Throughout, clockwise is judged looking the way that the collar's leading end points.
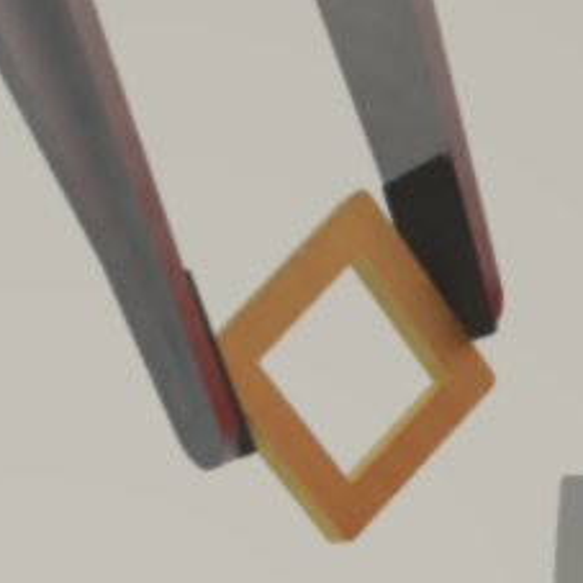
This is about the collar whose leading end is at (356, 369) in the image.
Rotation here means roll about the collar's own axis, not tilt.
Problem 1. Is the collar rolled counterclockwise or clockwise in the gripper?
Clockwise

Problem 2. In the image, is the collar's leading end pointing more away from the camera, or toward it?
Toward

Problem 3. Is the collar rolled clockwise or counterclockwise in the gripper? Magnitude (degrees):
Clockwise, 19°
